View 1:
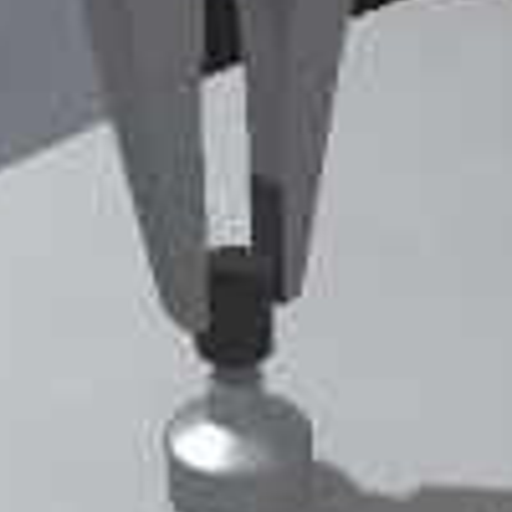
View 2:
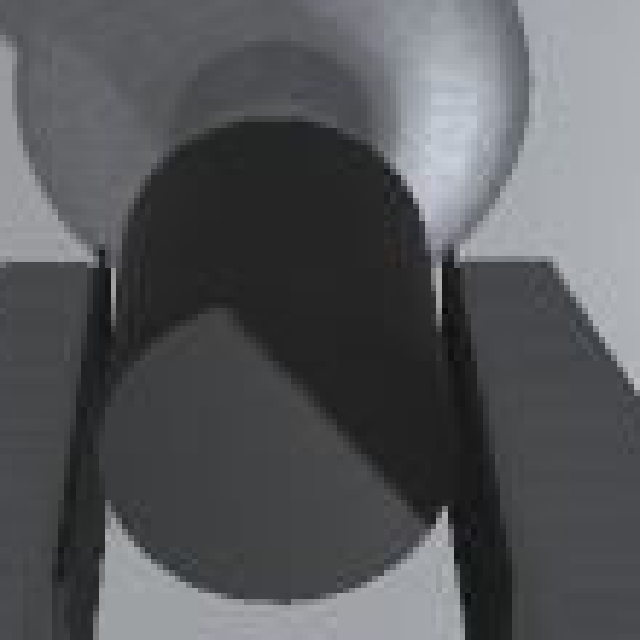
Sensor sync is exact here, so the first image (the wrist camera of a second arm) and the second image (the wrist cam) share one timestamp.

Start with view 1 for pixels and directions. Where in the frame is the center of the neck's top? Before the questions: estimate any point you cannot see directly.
(235, 374)

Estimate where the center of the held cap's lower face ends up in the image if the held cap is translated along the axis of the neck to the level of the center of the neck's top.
(236, 375)

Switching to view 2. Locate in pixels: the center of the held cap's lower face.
(274, 255)

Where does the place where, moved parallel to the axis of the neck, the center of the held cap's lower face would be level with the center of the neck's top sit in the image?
(274, 197)

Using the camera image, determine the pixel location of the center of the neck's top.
(273, 203)

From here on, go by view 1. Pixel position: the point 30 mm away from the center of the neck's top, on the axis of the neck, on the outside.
(231, 266)

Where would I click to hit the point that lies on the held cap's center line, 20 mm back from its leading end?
(232, 274)

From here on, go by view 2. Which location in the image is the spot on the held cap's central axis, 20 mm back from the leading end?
(278, 429)

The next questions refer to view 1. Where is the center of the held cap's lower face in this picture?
(235, 347)

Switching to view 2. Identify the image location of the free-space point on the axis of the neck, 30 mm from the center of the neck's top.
(276, 456)

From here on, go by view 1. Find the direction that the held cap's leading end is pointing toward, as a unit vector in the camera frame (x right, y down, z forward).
[0.02, 0.79, 0.61]

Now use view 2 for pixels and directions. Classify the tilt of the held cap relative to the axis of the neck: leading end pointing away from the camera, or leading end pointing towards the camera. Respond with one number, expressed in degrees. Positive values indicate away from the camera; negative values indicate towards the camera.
0

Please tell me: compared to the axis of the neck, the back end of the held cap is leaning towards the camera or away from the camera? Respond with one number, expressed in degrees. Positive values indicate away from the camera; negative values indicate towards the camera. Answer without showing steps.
0
